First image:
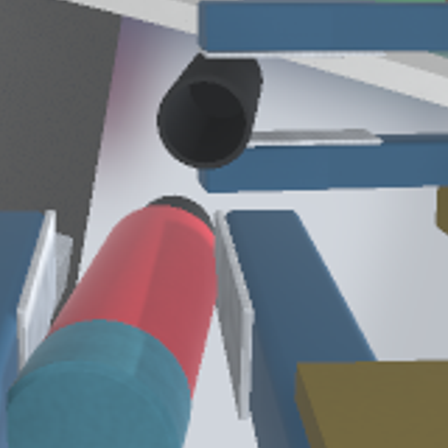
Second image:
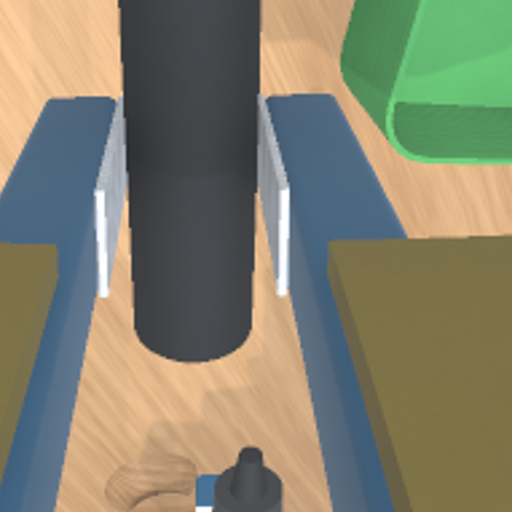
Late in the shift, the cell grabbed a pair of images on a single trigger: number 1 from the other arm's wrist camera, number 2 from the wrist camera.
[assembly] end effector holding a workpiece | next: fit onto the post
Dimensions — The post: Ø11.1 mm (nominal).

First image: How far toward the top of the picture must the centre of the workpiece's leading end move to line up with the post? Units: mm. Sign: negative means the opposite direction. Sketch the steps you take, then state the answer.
Leading end at [204, 122], post at [180, 218]
Gap along the axis ≈ 25.9 mm
Pushed straight on, it lands at [188, 157]
Its miss has a component of 61.0 px toward the top of the picture
Scale that way ≈ 7.58 px/mm
Offset = 61.0 / 7.58 = 8.0 mm
Answer: -8.0

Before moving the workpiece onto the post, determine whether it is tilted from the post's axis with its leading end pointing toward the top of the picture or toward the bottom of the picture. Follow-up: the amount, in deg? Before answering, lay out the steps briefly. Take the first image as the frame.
Leading end at [204, 122]
30 mm back along its center line: [218, 93]
If it were straight, that would be at [218, 93]
The difference has a component of 0.0 px toward the top of the picture
At about 5.59 px/mm, that's 0.0 / 5.59 = 0.0 mm
Its tail end leans asin(0.0 / 30) = 0° that way
Answer: 0°
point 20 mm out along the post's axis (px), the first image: [194, 183]
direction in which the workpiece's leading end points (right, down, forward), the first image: [-0.23, 0.25, -0.94]
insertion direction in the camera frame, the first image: [-0.23, 0.25, -0.94]
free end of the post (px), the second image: [250, 454]
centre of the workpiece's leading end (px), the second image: [193, 324]
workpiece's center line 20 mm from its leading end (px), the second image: [192, 191]
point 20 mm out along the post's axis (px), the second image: [255, 352]
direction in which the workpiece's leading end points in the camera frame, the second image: [0.03, 0.88, 0.48]
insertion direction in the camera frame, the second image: [0.03, 0.88, 0.48]
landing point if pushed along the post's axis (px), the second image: [193, 460]

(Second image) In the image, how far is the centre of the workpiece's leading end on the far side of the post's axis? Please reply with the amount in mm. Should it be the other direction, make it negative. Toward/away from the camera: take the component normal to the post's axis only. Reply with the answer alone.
-1.3

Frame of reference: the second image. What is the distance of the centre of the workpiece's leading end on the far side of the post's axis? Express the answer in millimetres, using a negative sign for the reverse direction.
-1.3
